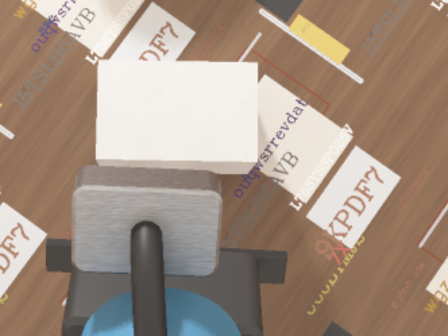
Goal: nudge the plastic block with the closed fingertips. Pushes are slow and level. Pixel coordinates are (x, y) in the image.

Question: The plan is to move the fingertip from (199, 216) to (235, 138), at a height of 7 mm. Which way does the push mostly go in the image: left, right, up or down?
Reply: up

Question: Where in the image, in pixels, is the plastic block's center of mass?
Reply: (176, 119)

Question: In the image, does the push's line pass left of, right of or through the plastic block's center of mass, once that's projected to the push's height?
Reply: Right of it

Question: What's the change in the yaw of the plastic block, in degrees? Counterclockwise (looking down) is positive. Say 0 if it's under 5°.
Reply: 25
